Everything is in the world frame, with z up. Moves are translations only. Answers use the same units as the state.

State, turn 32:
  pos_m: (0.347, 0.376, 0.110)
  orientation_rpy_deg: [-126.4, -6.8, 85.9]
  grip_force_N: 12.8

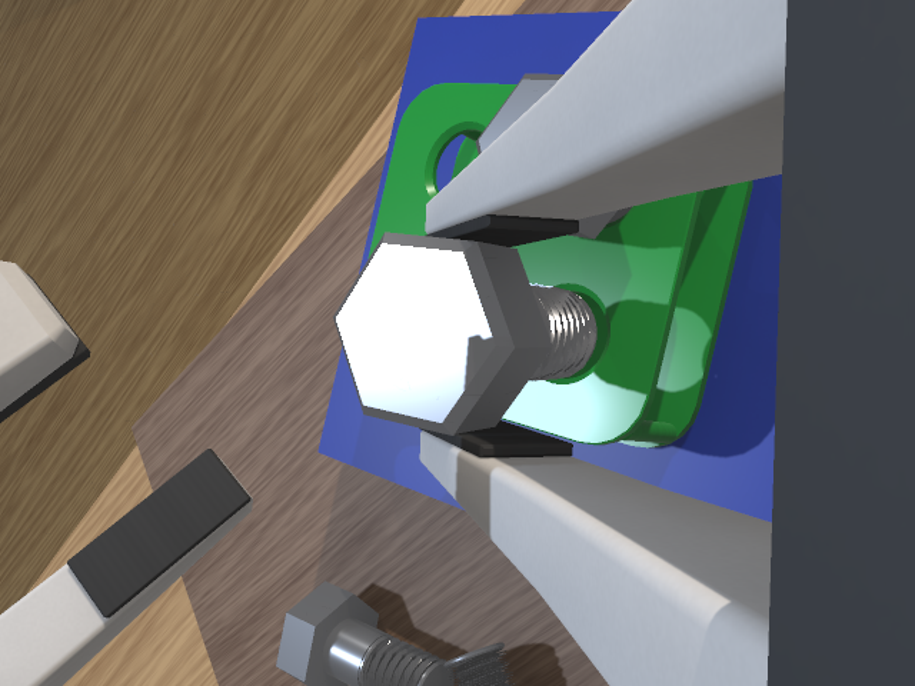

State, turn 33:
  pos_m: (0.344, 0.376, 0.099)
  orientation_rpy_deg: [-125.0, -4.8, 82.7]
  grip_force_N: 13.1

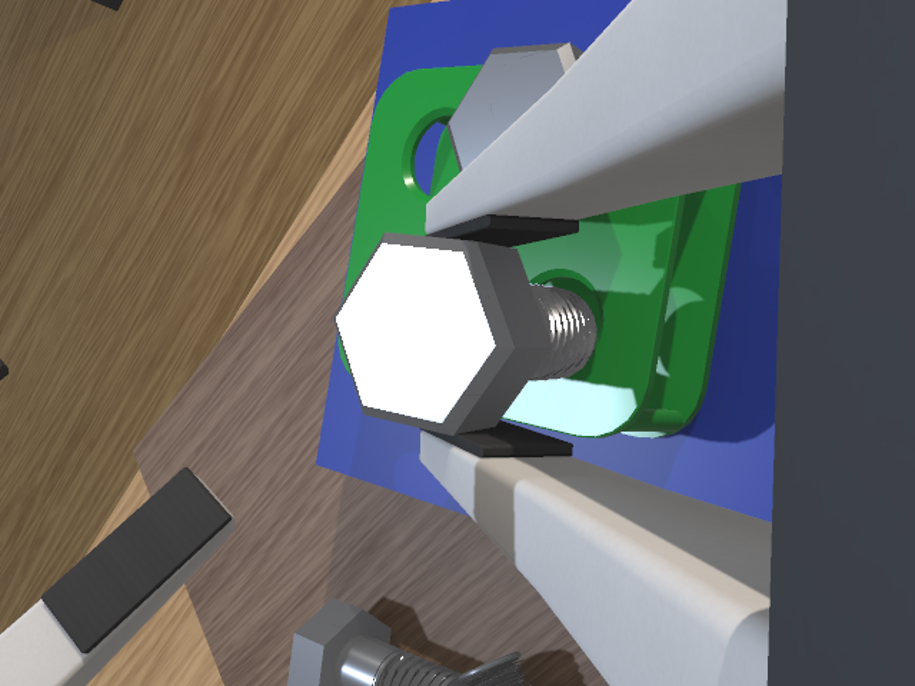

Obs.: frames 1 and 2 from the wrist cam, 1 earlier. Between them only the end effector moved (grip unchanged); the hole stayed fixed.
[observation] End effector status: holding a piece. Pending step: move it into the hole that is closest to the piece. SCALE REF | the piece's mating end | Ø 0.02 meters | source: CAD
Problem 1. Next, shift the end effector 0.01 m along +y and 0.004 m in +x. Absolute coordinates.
(0.348, 0.386, 0.099)
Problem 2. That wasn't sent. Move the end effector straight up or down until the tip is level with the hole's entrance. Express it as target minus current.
(0.000, 0.000, -0.002)
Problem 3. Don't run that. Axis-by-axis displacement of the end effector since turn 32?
(-0.003, 0.000, -0.011)
